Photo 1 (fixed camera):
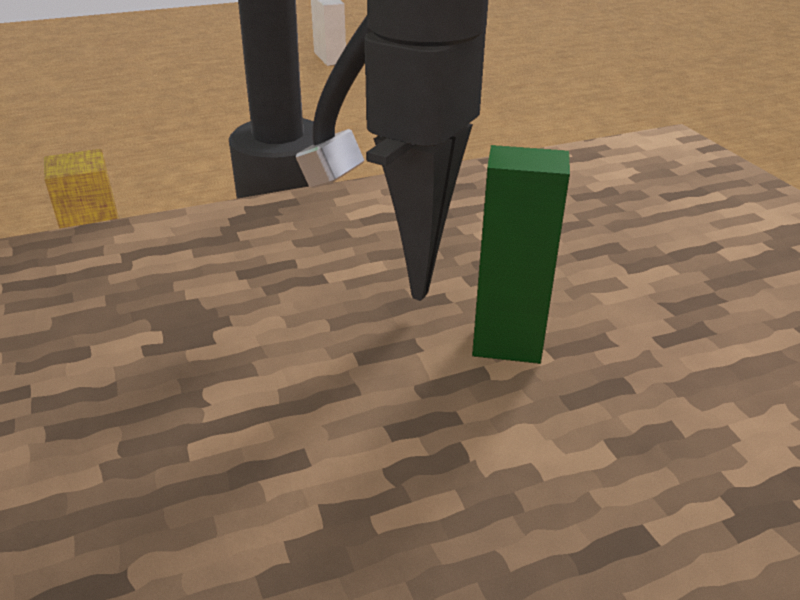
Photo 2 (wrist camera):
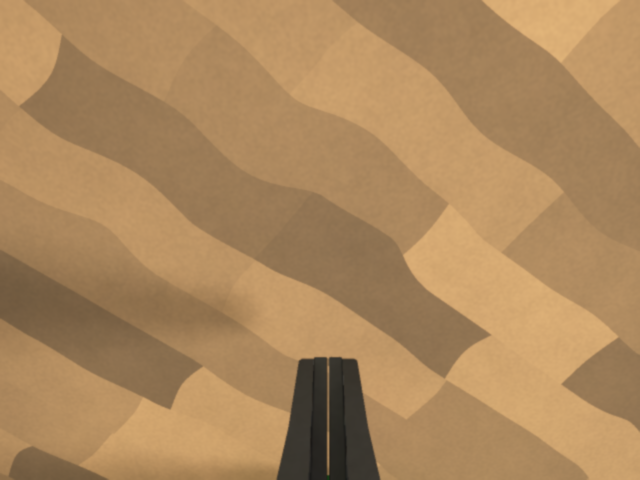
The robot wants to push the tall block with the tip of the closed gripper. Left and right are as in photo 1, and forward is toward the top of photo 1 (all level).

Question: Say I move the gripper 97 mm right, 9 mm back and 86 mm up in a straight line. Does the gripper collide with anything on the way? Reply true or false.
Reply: true
